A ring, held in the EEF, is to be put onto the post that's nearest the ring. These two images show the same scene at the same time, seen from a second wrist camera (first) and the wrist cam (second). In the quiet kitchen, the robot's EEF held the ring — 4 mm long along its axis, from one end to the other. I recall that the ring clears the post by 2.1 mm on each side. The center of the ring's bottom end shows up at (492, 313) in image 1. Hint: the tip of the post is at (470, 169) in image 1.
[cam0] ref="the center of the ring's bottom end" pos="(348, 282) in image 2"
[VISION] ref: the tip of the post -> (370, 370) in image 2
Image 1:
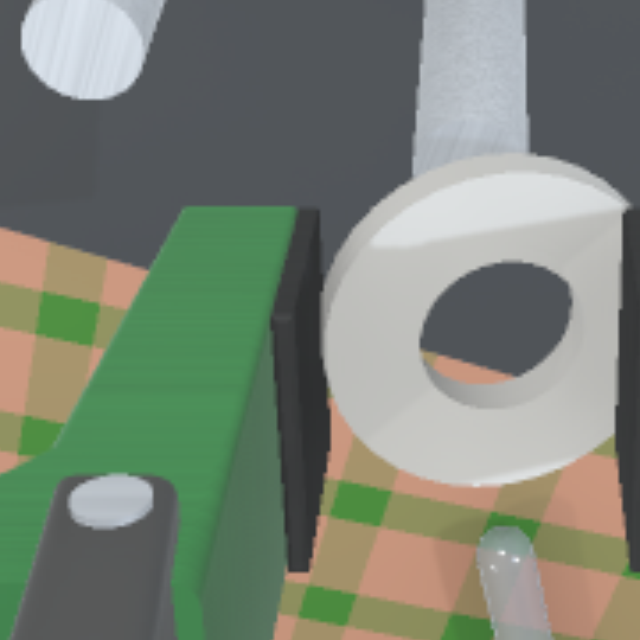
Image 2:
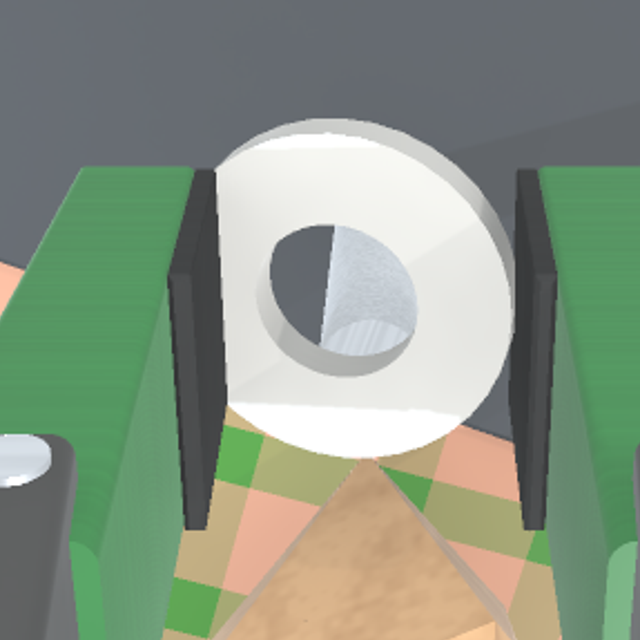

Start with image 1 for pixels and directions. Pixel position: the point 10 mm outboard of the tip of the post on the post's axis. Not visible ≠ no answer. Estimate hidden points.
(468, 238)
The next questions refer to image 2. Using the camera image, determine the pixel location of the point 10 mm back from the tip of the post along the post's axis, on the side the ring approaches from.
(369, 410)
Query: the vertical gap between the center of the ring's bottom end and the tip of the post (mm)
6.4 mm
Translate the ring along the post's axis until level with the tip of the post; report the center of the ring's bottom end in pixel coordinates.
(349, 261)
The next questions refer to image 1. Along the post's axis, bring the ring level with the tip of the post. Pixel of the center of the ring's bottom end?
(492, 268)
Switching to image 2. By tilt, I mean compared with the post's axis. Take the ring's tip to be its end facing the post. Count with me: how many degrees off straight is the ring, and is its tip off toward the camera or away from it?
9 degrees, toward the camera.
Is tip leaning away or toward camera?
toward
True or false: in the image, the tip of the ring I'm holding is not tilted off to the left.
True
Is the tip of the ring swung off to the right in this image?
Yes.
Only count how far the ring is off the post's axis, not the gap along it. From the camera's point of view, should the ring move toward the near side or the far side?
Toward the far side.
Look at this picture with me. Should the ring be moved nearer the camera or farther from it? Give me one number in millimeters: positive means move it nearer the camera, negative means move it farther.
-10.2 mm
